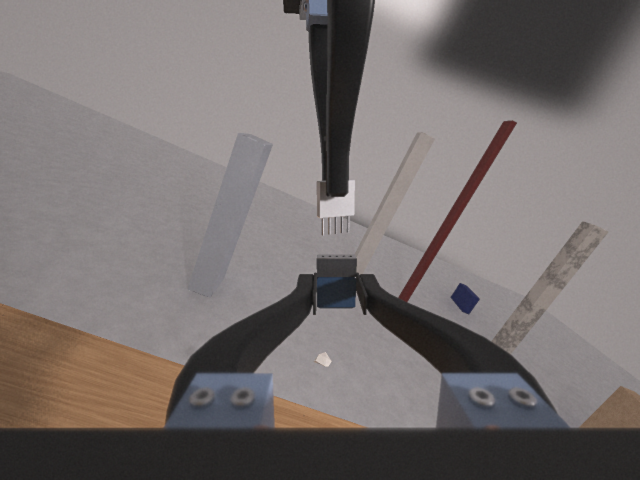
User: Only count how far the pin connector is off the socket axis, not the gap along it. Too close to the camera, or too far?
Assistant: Too far.
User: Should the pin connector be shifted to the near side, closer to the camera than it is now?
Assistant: Yes
